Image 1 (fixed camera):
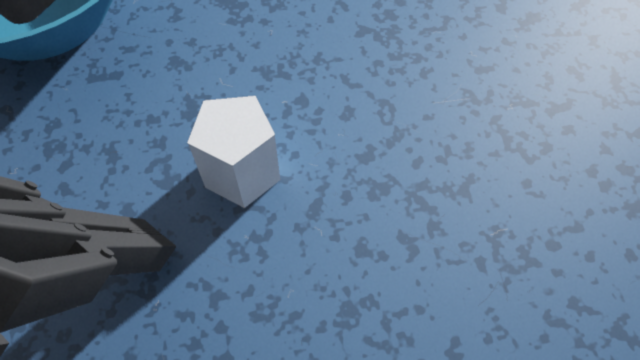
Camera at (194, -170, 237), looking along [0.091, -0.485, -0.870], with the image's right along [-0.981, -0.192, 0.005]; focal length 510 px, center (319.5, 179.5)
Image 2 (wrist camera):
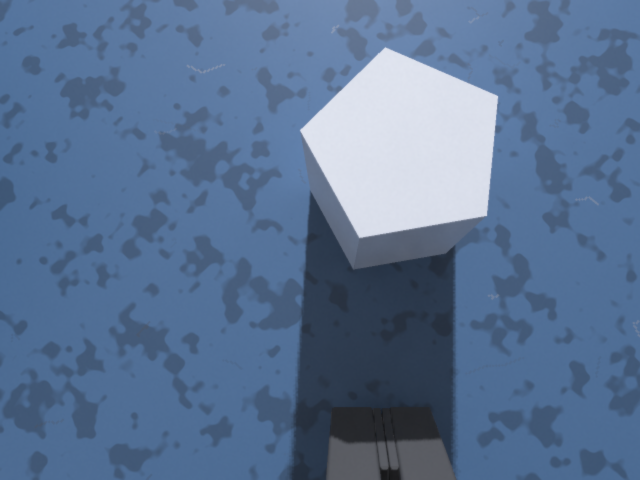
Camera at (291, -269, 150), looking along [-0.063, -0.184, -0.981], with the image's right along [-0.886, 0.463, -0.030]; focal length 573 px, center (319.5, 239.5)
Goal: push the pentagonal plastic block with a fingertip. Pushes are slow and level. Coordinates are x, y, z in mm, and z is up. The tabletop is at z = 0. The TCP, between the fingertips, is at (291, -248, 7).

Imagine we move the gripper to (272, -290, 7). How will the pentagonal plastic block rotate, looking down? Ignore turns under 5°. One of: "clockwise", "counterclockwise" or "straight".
clockwise

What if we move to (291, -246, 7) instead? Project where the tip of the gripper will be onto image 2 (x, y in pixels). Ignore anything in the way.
(383, 439)
